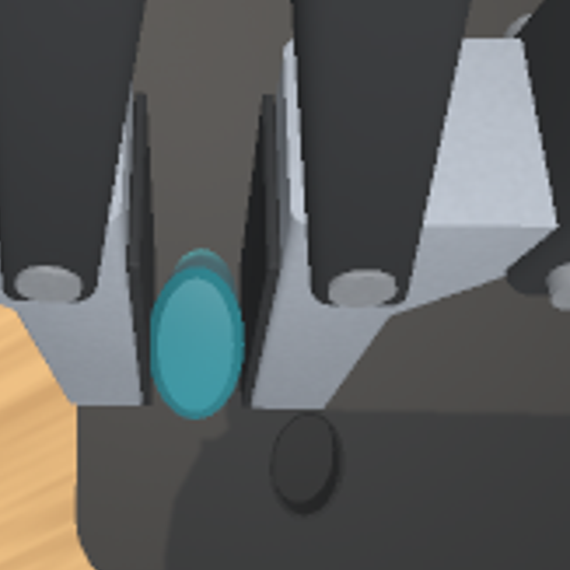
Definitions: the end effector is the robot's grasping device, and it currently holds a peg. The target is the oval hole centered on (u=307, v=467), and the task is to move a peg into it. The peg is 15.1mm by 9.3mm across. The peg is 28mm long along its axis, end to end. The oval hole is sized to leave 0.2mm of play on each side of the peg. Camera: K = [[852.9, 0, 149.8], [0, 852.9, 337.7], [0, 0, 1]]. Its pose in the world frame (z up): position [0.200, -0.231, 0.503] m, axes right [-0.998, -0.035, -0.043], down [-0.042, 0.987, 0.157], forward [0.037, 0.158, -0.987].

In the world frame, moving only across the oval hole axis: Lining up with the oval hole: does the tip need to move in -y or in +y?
+y

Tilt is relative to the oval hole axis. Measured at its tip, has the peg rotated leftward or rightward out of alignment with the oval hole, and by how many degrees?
Rightward, 2°

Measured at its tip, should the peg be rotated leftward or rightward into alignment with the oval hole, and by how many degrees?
Leftward, 2°

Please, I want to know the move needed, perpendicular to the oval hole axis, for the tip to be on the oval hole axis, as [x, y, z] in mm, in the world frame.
[-17.1, 25.1, 0.0]

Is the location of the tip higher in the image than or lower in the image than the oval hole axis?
Higher

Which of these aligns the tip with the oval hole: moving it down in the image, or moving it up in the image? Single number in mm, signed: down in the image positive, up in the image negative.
25.7

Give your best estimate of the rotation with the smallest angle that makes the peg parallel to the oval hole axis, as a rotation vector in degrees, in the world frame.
[1, -2, 0]

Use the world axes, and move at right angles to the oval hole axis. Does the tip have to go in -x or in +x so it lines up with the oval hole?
-x

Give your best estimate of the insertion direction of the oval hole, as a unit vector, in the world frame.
[0.00, 0.00, -1.00]
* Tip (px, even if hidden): (201, 307)
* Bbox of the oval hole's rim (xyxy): [274, 416, 340, 516]
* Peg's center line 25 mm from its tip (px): (196, 341)
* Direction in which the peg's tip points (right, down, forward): [0.08, -0.17, 0.98]
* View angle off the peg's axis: 8°
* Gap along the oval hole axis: 14.8 mm
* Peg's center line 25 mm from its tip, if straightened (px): (205, 338)
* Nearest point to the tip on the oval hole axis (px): (322, 501)
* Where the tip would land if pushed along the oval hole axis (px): (199, 295)
